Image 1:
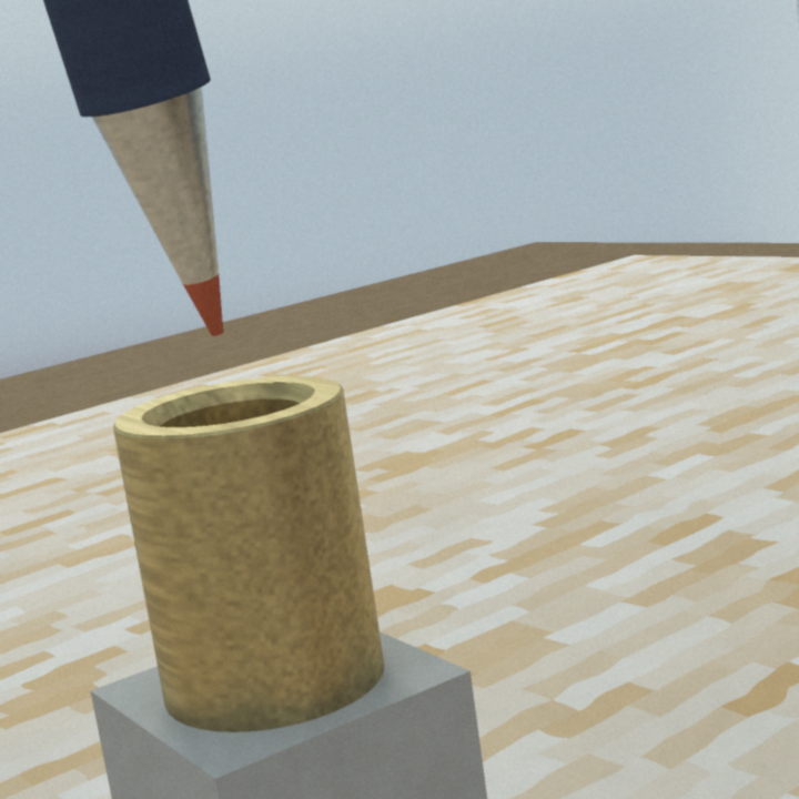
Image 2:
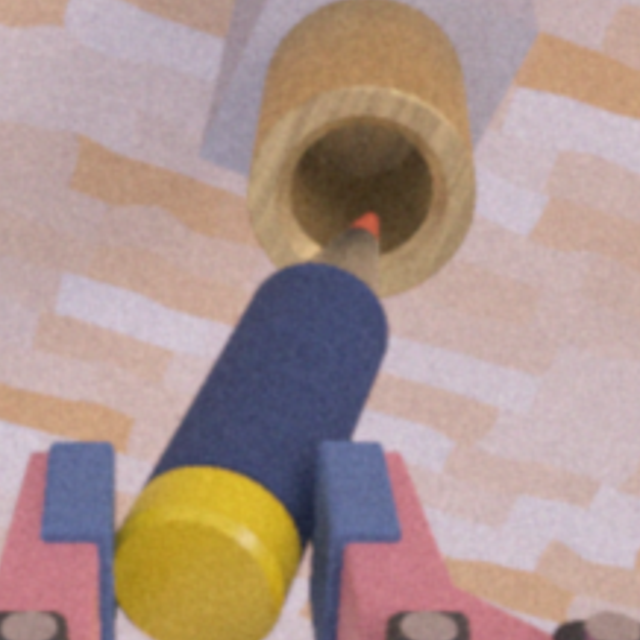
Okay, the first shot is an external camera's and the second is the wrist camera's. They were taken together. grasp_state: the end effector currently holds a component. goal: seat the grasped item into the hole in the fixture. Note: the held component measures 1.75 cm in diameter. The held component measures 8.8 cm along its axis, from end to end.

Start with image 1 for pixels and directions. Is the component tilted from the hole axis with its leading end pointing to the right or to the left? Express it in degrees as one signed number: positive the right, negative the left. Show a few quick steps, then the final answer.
Leading end at (217, 333)
30 mm back along its center line: (153, 122)
If it were straight, that would be at (180, 114)
The difference has a component of 28.0 px to the left
At about 7.64 px/mm, that's 28.0 / 7.64 = 3.7 mm
Its rear end leans asin(3.7 / 30) = 7° that way, so its leading end points to the right
=> 7
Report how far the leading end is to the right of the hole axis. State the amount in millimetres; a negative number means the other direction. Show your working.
Leading end at (217, 333), hole at (228, 403)
Gap along the axis ≈ 9.6 mm
Pushed straight in, it lands at (228, 401)
Its miss has a component of 0.7 px to the right
Scale that way ≈ 7.25 px/mm
Offset = 0.7 / 7.25 = 0.1 mm
=> 0.1
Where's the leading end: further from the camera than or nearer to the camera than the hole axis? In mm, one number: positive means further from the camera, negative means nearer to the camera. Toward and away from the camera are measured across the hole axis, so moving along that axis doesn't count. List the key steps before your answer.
Image 1: leading end at (217, 333), hole at (228, 403)
Image 2: leading end at (370, 219), hole at (360, 198)
Let g be the gap along the axis, d the offset away from image 1's camera, and s the offset to the right in image 1
s ≈ 0.1 mm
In image 1 it looks 9.8 mm out along the axis: 0.98 g + 0.21 d = 9.8
In image 2 it looks 1.4 mm across the axis (right is positive): 0.77 d + 0.64 s = 1.4
Solving: g = 9.6 mm, d = 1.7 mm
=> 1.7
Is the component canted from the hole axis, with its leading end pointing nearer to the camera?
no
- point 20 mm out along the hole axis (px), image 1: (204, 261)
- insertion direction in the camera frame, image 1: [0.14, 0.97, 0.22]
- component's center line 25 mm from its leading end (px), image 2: (331, 299)
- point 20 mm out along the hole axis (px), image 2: (359, 259)
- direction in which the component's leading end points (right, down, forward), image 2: [0.29, -0.55, 0.78]
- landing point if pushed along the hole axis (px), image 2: (370, 191)
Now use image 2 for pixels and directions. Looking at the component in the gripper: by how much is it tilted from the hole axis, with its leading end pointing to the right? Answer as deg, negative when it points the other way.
11
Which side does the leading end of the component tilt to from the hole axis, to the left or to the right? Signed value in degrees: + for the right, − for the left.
11
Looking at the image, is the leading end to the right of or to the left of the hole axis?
right
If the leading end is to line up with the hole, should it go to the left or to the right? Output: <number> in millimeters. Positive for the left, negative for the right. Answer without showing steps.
1.4
